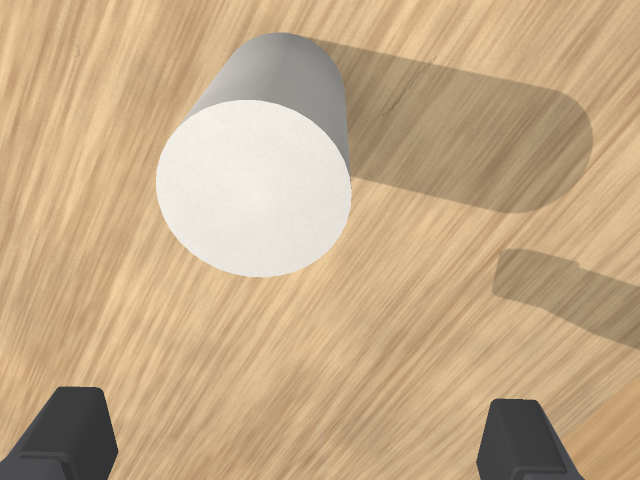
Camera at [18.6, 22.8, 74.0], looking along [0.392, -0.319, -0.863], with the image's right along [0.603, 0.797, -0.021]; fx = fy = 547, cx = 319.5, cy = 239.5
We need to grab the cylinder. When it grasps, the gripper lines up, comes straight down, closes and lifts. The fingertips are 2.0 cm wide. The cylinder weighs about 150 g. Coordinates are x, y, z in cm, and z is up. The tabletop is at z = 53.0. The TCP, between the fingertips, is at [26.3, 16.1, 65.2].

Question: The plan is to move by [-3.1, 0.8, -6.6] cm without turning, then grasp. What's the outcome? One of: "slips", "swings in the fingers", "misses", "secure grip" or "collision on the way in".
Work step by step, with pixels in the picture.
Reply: Open fingertips: [126, 185] and [404, 192]
Their height above the table: 5.6 cm
Way in: clear.
The fingers overlap it by 3.0 cm from their tips.
Width at the pads: 4.8 cm
Once gripped, the pads press on it about 5° from head-on.
Weight: about 150 g
Center of mass: [270, 137], 1.3 cm horizontally from the middle of where it's gripped
The pads can hold that.
Answer: secure grip
